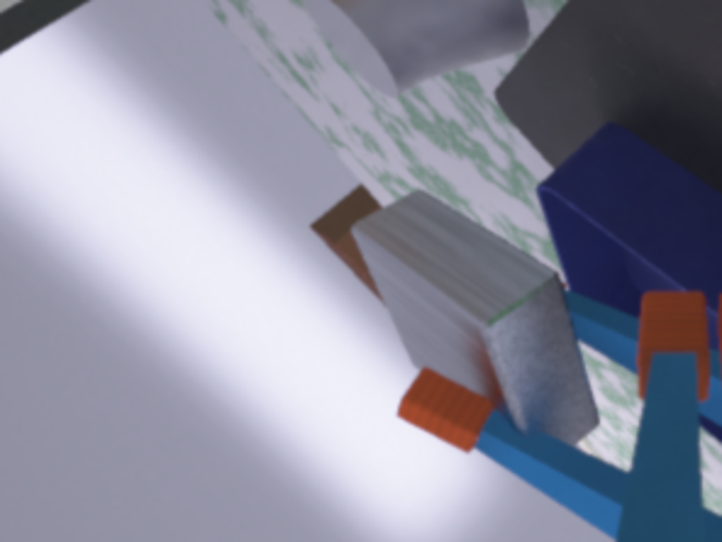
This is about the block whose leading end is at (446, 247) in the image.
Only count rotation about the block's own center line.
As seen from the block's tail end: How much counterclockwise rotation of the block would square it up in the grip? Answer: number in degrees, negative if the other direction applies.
-28.4

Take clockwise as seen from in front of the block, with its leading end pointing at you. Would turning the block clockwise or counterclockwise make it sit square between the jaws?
counterclockwise

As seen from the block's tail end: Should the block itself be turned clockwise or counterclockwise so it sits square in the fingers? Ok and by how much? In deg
28.4 deg clockwise
